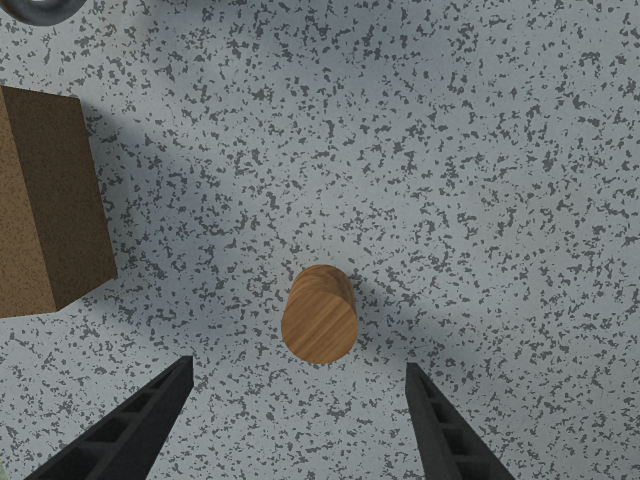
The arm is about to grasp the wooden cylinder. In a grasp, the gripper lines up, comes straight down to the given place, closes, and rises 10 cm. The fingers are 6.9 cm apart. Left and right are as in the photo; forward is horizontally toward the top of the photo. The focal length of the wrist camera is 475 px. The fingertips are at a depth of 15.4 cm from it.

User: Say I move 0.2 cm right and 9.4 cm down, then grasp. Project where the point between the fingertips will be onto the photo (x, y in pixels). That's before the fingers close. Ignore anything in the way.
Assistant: (317, 287)

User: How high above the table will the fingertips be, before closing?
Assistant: 1.9 cm

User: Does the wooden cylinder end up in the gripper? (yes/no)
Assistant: yes

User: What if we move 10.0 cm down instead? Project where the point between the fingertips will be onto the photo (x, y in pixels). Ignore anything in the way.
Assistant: (313, 283)
